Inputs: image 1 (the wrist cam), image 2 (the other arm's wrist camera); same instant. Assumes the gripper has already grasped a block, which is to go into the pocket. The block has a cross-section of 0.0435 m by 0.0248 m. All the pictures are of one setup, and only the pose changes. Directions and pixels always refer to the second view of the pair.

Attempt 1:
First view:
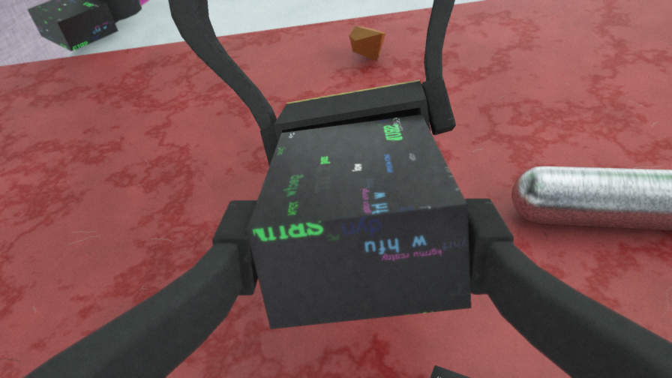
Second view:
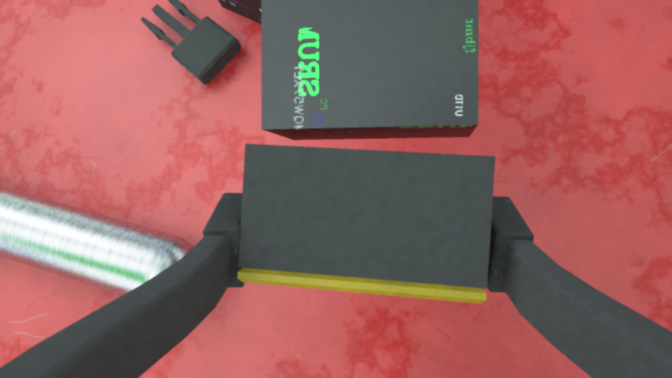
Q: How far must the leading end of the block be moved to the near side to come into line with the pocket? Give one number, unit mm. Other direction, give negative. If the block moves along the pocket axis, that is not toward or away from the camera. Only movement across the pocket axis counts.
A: -0.2

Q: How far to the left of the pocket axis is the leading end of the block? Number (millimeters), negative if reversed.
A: 0.0

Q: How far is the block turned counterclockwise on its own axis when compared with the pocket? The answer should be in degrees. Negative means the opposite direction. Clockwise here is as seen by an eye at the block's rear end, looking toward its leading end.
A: -3

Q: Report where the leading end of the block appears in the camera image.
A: [372, 133]

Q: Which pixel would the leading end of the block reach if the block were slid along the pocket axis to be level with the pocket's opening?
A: [371, 154]

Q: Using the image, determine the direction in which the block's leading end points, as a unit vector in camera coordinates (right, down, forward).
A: [0.00, 1.00, 0.00]

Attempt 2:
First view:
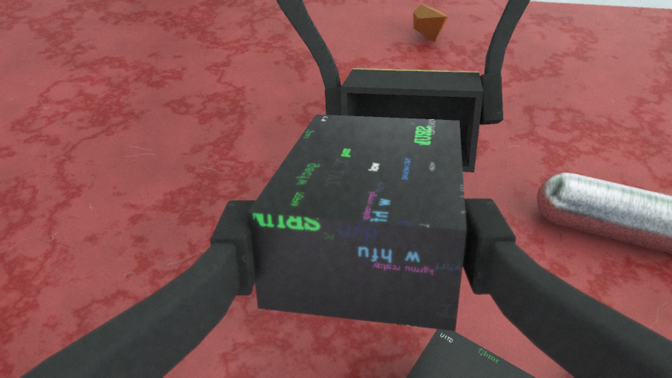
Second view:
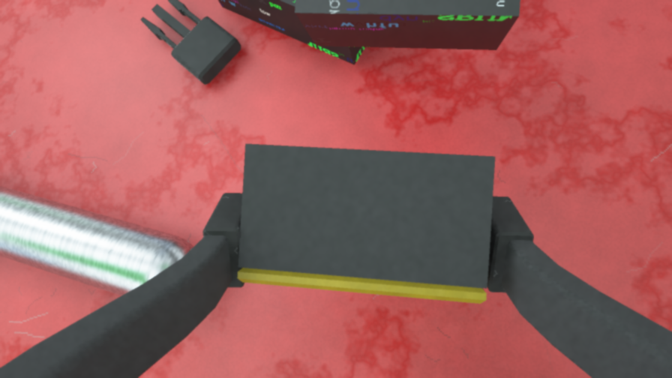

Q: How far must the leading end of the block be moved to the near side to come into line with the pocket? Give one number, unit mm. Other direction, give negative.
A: -1.5

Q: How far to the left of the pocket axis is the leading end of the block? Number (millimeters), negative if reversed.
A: -5.5

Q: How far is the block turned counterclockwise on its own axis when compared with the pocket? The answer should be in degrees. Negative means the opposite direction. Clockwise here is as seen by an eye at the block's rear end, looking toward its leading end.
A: 0

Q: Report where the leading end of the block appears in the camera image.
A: [404, 33]

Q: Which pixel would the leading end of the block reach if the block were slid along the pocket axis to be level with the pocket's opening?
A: [396, 155]

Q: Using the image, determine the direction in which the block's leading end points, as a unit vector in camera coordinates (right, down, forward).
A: [-0.06, 1.00, 0.02]

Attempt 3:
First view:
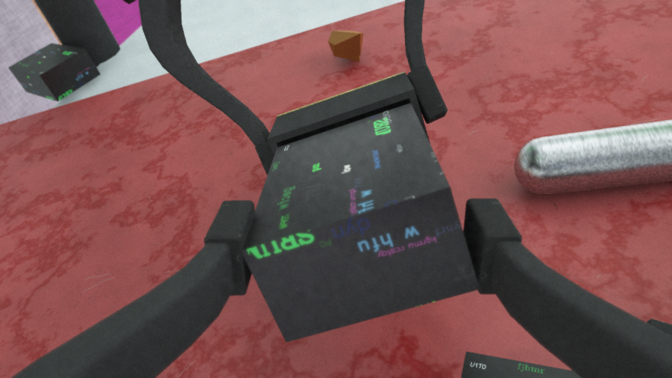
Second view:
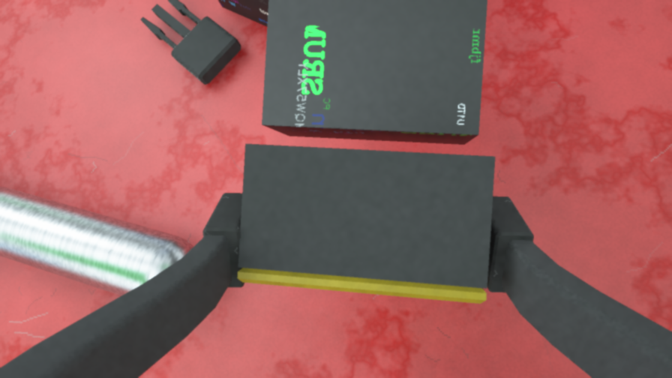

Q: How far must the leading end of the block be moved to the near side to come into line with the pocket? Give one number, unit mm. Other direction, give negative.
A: -0.1

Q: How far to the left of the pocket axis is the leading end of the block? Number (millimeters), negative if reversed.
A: 0.3

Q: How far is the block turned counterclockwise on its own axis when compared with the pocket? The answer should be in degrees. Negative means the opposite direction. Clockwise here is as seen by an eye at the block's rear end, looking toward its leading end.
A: 0

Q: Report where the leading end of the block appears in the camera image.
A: [371, 135]

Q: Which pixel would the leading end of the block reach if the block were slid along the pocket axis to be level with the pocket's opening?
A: [370, 154]

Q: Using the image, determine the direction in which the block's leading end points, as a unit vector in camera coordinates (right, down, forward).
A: [-0.06, 1.00, 0.02]
